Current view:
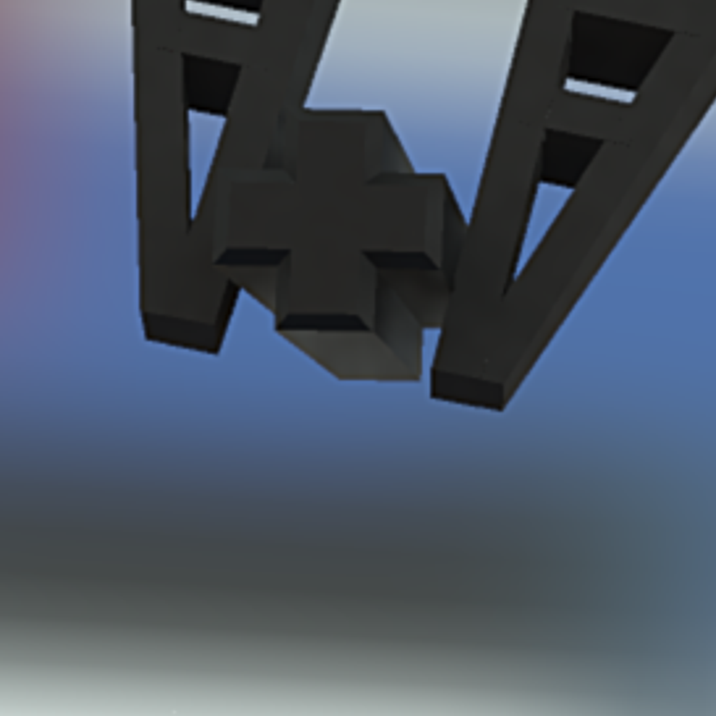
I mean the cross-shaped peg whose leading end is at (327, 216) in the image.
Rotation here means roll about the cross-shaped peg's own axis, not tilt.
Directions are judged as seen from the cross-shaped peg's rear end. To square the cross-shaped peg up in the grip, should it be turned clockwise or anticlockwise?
Anticlockwise
